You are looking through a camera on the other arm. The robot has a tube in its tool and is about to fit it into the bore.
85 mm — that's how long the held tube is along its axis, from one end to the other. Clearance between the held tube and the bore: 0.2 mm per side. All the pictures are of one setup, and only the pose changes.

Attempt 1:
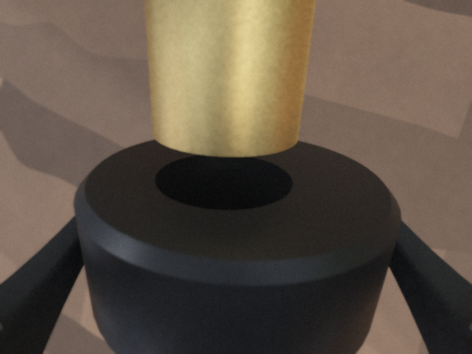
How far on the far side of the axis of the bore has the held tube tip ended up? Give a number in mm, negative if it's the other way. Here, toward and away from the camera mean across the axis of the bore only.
0
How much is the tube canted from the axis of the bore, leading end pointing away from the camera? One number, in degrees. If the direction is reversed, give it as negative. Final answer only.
0.0
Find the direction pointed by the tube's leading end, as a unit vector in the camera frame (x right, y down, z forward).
[-0.05, 0.92, 0.40]

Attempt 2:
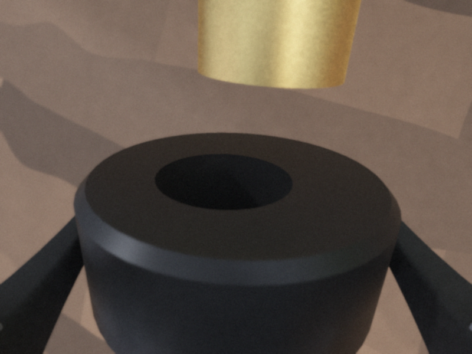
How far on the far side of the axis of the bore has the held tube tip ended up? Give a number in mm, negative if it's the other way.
5
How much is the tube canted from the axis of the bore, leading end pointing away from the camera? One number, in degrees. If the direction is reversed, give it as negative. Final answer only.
2.4
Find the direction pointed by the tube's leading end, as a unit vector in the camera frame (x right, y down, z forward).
[-0.06, 0.90, 0.44]

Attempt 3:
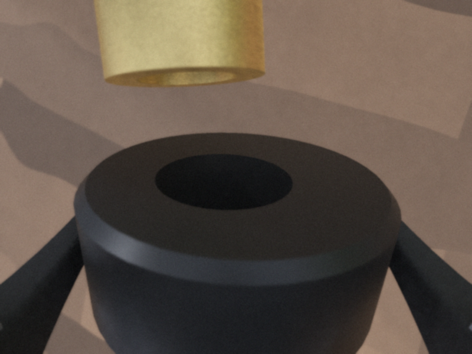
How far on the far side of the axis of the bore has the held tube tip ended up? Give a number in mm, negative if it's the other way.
-1
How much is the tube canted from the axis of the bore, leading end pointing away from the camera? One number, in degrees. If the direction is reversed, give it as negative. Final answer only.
-12.8
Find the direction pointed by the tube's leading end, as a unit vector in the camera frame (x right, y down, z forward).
[0.06, 0.98, 0.19]

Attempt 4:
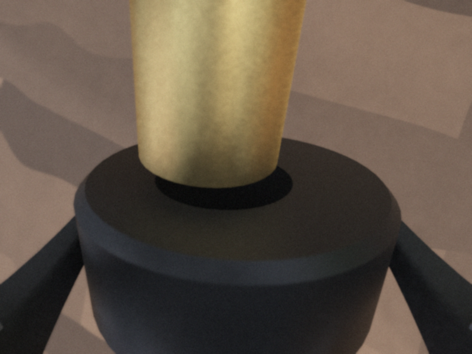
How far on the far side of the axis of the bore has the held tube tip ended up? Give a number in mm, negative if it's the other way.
1
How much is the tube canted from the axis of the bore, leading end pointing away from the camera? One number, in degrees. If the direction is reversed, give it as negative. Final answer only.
5.9
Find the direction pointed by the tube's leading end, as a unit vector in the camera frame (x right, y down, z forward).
[-0.10, 0.87, 0.49]

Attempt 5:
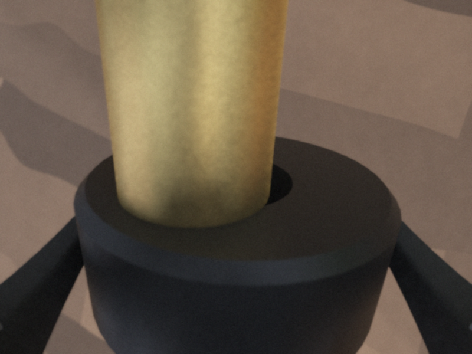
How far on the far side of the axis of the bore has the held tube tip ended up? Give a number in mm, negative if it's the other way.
-6
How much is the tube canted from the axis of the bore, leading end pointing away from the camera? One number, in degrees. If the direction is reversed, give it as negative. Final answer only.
0.0
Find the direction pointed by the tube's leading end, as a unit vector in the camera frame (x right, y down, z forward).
[-0.05, 0.92, 0.40]

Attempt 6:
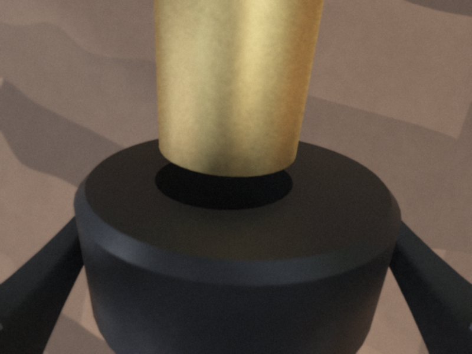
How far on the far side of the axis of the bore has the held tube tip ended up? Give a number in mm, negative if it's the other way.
2
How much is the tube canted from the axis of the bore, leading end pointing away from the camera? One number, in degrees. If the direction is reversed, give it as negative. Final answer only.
3.5
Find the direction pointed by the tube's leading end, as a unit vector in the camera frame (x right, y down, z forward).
[-0.08, 0.89, 0.45]

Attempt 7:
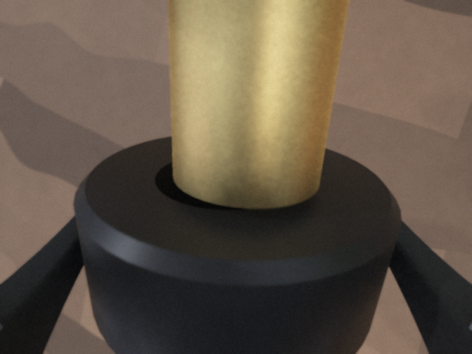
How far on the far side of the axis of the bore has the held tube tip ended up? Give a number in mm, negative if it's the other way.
-4
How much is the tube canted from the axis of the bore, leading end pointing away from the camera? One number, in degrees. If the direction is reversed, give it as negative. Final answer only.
-1.2
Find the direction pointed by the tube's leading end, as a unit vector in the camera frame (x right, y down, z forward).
[-0.05, 0.92, 0.38]

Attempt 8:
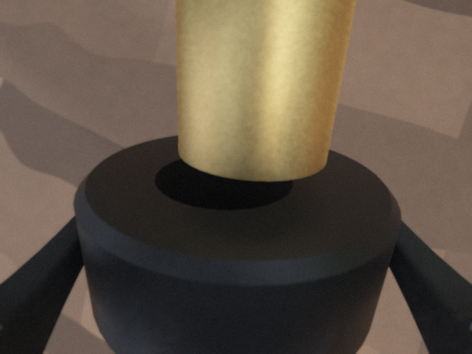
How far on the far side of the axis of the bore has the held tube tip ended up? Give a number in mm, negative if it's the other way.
-3
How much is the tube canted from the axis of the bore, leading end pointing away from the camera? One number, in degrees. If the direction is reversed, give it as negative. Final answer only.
0.2
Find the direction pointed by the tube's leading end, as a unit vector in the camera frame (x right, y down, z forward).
[-0.05, 0.91, 0.40]
